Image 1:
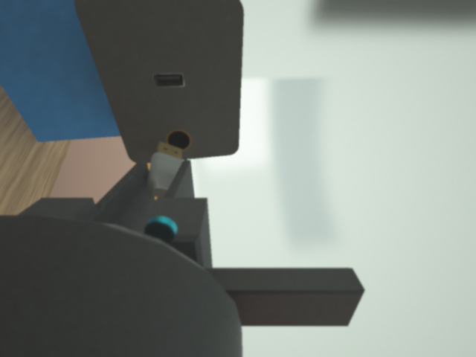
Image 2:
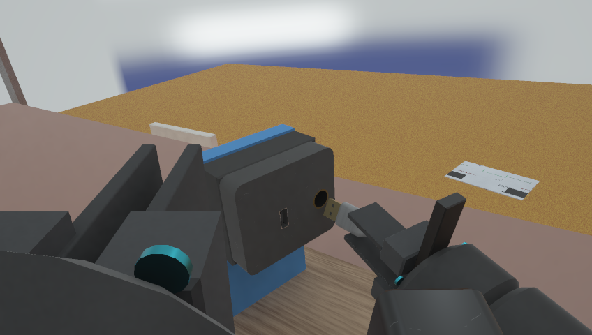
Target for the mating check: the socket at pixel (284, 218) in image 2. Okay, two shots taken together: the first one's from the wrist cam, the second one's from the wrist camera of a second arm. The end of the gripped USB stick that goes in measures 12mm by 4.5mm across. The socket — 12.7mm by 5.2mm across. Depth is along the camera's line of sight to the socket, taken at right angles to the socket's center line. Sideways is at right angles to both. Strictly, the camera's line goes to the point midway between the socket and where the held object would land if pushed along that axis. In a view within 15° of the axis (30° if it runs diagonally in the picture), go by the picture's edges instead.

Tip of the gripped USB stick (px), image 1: (169, 148)
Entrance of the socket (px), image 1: (168, 80)
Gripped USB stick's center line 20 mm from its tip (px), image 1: (168, 170)
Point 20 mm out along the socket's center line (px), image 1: (166, 94)
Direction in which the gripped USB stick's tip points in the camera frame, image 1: [-0.21, -0.60, 0.77]
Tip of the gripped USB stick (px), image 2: (327, 206)
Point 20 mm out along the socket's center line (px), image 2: (305, 232)
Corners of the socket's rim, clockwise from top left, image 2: (279, 211), (286, 207), (288, 225), (281, 228)
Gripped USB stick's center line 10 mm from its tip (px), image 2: (338, 212)
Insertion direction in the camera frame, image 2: [-0.65, -0.29, 0.70]
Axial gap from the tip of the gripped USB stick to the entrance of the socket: 4.3 mm
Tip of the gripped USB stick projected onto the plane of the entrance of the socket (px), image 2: (323, 204)
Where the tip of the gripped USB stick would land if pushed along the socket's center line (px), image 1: (170, 144)
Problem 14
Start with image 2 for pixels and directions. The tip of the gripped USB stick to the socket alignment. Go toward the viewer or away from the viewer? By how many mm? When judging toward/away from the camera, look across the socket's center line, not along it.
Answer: 26.6 mm toward
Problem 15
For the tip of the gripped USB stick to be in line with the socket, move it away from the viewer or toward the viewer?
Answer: Toward
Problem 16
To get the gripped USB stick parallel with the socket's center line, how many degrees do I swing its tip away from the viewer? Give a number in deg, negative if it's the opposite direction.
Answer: -0.7
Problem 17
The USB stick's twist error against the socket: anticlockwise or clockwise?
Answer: The twist error is clockwise.
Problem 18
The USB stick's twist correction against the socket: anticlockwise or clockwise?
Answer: The twist correction is anticlockwise.
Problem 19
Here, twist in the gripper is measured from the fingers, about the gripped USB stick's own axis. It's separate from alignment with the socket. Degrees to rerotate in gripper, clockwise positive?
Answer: -29.9°
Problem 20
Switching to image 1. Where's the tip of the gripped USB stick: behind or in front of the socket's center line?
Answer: Behind
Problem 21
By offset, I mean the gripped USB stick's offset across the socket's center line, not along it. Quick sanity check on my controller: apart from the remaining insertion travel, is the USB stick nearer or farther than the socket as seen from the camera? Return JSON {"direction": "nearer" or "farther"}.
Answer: {"direction": "farther"}
